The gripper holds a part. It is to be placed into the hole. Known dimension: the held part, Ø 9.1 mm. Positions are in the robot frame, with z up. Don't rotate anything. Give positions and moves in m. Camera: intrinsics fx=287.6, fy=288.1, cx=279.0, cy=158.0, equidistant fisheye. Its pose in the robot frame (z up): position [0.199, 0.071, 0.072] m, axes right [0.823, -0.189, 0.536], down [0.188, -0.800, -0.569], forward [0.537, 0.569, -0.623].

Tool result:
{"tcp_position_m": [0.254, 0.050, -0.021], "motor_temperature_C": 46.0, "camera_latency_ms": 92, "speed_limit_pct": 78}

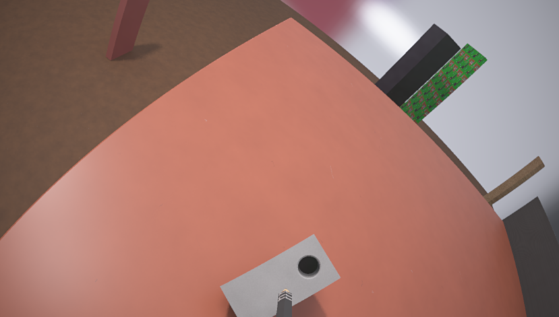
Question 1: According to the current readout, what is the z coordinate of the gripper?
-0.021 m
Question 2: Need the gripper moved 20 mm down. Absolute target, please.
[0.254, 0.050, -0.041]
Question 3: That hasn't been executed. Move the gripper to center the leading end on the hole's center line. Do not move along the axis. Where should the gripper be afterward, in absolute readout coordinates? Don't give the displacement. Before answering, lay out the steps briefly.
Now at [0.254, 0.050, -0.021]
Move by [0.011, 0.009, 0.013]
x: 0.254 + 0.011 = 0.265
y: 0.050 + 0.009 = 0.059
z: -0.021 + 0.013 = -0.008
Answer: [0.265, 0.059, -0.008]
